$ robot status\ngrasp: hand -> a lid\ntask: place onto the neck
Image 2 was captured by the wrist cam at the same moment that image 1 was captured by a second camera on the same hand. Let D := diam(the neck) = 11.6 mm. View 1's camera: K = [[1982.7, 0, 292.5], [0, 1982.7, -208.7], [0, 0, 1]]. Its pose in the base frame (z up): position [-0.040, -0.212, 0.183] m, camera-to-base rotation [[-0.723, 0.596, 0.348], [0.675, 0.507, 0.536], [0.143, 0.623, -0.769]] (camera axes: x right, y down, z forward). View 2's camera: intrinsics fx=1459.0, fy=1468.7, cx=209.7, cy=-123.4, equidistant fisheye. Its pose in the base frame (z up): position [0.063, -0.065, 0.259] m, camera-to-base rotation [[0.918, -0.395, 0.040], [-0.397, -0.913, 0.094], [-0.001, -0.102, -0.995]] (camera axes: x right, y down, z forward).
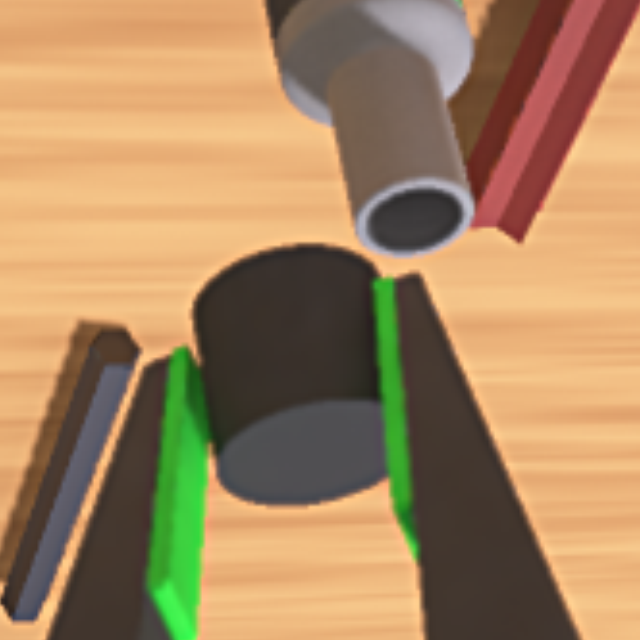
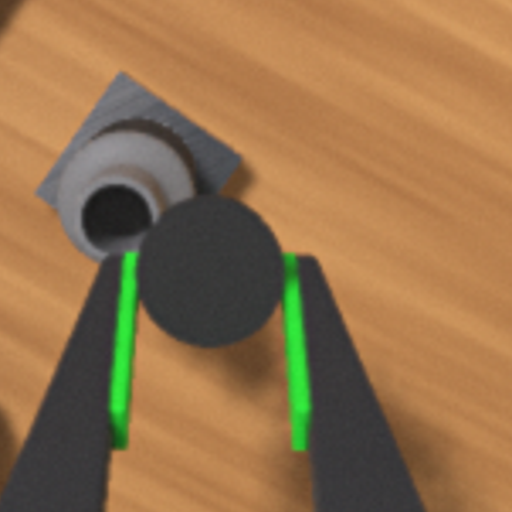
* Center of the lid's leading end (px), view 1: (286, 297)
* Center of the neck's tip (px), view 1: (414, 220)
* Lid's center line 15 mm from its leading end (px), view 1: (316, 448)
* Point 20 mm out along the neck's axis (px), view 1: (458, 401)
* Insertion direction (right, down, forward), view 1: [-0.14, -0.62, 0.77]
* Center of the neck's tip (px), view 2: (116, 219)
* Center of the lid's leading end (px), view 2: (210, 263)
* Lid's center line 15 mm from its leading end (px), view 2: (210, 272)
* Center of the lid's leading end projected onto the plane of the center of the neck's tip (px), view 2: (210, 254)
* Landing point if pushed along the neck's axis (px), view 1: (276, 235)
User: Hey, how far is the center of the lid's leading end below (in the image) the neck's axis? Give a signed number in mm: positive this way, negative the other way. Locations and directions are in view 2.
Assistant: 4.6
